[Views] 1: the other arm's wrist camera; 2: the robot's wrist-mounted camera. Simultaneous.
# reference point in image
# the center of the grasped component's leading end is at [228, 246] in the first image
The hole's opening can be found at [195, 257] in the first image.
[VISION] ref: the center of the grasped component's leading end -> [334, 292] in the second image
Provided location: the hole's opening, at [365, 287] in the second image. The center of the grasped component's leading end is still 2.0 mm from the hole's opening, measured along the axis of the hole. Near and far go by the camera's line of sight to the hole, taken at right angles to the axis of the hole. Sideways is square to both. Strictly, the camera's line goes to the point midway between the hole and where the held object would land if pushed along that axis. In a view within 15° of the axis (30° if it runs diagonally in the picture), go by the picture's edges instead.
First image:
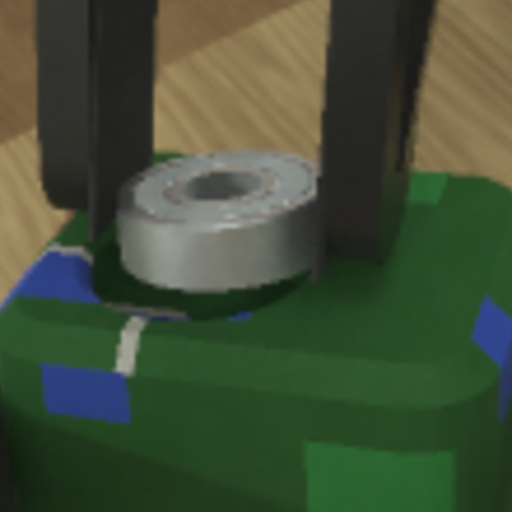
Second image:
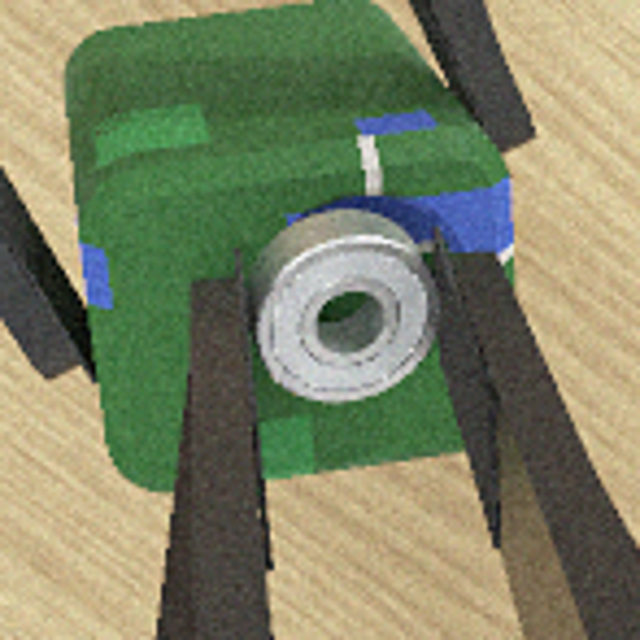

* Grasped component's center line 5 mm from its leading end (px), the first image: [222, 191]
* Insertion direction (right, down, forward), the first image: [0.10, 0.91, 0.41]
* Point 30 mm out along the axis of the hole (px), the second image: [442, 447]
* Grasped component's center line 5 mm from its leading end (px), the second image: [348, 319]
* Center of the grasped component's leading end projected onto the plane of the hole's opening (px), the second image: [330, 283]
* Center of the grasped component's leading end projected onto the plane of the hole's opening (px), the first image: [229, 267]

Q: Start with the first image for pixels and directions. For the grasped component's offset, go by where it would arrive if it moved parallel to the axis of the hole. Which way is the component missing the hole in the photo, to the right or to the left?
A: It's missing it to the right.

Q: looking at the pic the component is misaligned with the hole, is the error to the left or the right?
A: to the right

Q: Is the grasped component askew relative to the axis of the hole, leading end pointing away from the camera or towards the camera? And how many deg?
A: 7° towards

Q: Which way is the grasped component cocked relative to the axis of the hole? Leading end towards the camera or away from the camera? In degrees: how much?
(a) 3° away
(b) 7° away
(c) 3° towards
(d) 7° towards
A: d

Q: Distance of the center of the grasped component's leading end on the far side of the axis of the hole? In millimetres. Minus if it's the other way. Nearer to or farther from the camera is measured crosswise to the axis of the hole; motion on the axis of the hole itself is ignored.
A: -2.1

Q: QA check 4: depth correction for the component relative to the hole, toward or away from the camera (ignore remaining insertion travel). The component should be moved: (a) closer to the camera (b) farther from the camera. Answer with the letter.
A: b

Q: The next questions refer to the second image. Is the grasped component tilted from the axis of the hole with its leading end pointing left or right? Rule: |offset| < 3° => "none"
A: none
